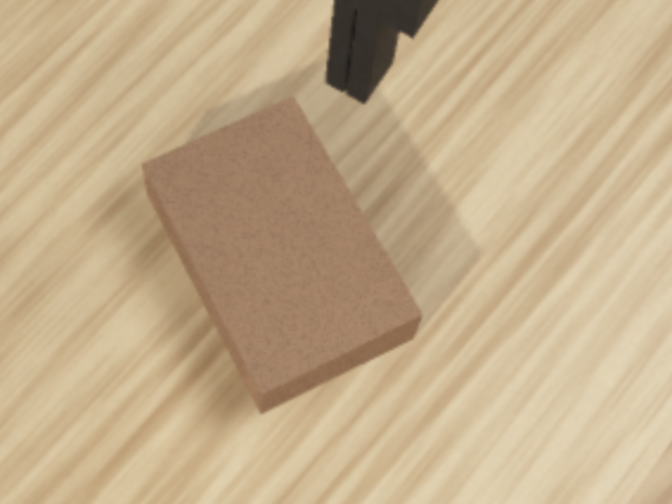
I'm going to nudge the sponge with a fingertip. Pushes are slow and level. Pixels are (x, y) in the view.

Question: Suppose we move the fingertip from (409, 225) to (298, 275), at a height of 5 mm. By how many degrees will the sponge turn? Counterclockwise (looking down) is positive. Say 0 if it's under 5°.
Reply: -17
